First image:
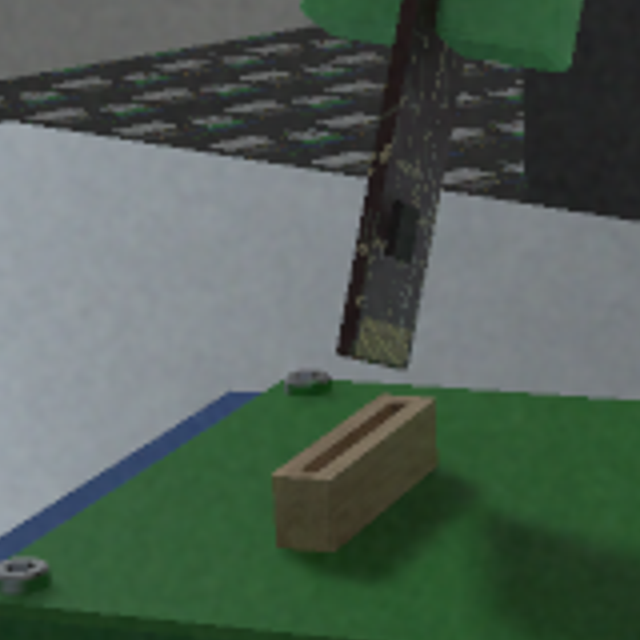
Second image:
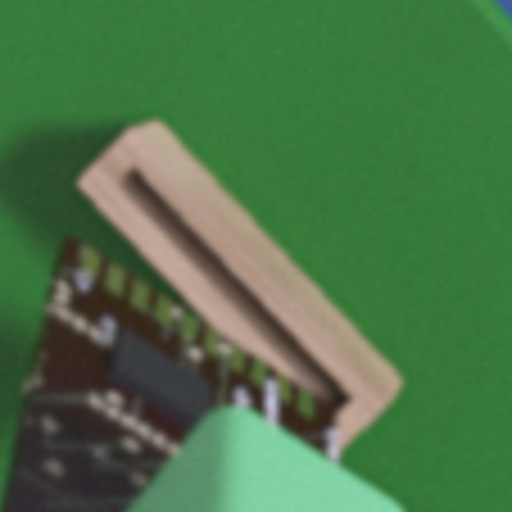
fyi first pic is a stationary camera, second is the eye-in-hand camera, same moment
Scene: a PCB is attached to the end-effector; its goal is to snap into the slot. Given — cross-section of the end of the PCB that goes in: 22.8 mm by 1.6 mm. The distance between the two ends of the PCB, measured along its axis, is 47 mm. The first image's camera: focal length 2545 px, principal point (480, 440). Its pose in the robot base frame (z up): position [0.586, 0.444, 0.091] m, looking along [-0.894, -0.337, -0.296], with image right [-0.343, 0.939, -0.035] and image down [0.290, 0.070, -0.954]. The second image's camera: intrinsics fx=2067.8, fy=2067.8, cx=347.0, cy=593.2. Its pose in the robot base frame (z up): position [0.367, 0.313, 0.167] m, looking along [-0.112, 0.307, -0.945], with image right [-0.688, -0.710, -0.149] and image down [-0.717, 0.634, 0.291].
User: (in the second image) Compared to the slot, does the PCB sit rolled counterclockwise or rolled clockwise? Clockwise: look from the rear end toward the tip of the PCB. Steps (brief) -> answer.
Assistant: Across its tip, its midline runs from (62, 241) to (330, 413)
Matched to the slot, that would run from (75, 226) to (316, 427)
So it's rolled about 7° counterclockwise
So: Counterclockwise
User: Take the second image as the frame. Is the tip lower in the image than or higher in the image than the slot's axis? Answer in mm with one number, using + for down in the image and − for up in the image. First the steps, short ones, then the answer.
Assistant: Tip at (200, 330), slot at (235, 292)
Gap along the axis ≈ 7.1 mm
Pushed straight in, it lands at (221, 313)
Its miss has a component of 21.5 px down in the image
Scale that way ≈ 13.65 px/mm
Offset = 21.5 / 13.65 = 1.6 mm
So: 1.6
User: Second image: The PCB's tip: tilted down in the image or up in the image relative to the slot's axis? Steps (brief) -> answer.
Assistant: Tip at (200, 330)
10 mm back along its center line: (193, 402)
If it were straight, that would be at (166, 356)
The difference has a component of 47.6 px down in the image
At about 15.01 px/mm, that's 47.6 / 15.01 = 3.2 mm
Its rear end leans asin(3.2 / 10) = 19° that way, so its tip points up in the image
So: Up
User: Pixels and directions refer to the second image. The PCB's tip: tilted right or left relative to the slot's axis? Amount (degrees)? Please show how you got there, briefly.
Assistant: Tip at (200, 330)
10 mm back along its center line: (193, 402)
If it were straight, that would be at (166, 356)
The difference has a component of 23.5 px right
At about 14.88 px/mm, that's 23.5 / 14.88 = 1.6 mm
Its rear end leans asin(1.6 / 10) = 9° that way, so its tip points left
So: Left, 9°
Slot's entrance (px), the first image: (356, 435)
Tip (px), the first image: (373, 363)
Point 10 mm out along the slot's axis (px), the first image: (351, 334)
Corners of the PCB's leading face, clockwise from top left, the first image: (335, 355), (352, 358), (407, 371), (392, 368)
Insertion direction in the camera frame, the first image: [0.04, 0.95, 0.30]
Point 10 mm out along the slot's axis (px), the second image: (206, 314)
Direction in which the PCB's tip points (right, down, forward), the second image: [-0.02, -0.58, 0.81]
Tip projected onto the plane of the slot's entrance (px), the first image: (376, 435)
